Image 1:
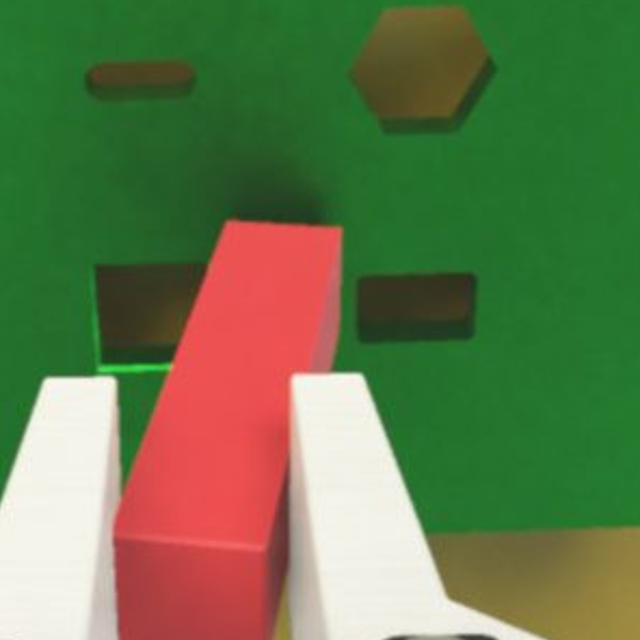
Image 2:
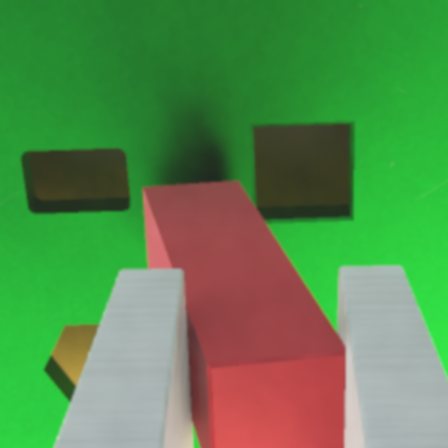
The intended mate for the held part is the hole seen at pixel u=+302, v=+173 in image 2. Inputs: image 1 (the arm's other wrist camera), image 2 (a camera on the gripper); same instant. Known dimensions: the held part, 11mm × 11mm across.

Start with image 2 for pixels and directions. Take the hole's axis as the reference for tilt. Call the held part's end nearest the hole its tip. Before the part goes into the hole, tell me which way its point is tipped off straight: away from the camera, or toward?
Away
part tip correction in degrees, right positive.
10
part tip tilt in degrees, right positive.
-10
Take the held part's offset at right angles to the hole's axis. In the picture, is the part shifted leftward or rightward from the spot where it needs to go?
It's shifted leftward.
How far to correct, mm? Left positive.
-12.7 mm
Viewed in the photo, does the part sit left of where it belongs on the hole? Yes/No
Yes
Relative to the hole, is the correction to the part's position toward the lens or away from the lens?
Toward the lens
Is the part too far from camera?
Yes
